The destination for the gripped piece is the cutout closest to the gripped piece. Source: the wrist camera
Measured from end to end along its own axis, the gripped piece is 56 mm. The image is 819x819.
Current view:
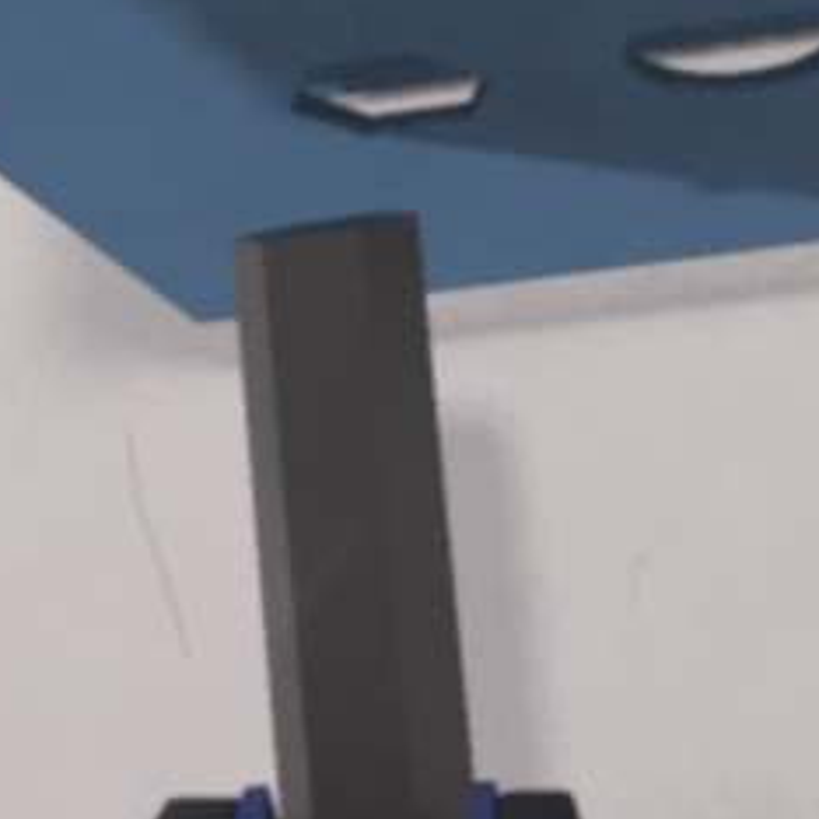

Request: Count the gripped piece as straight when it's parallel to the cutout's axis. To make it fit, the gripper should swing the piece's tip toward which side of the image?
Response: Right
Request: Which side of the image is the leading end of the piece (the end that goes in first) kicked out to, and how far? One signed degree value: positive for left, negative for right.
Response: 9°
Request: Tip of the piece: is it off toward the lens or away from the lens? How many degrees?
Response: Toward the lens, 26°
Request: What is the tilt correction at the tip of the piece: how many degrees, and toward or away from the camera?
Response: 26° away from the camera
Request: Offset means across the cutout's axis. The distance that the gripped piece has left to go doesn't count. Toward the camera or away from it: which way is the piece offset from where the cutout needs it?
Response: Away
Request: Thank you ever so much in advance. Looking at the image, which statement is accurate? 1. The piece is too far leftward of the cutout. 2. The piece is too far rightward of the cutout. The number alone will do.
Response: 1
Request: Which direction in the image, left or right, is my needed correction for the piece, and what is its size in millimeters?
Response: Right, 3 mm
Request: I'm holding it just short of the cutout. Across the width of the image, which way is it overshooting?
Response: To the left.
